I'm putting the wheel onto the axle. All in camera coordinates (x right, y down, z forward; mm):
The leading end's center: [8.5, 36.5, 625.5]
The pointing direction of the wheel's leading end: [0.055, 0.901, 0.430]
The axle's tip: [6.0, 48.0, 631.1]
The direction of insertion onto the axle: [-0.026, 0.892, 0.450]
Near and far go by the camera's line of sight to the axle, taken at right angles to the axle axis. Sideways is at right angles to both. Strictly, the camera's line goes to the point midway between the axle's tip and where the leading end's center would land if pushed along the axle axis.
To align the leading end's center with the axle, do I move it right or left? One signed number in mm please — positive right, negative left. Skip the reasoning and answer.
-2
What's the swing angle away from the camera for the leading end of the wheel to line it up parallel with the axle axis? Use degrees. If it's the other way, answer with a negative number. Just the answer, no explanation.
1.1
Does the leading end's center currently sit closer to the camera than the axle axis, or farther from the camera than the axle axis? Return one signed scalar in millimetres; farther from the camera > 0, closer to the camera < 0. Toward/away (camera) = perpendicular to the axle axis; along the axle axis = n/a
0
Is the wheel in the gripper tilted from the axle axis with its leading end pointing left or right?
Right
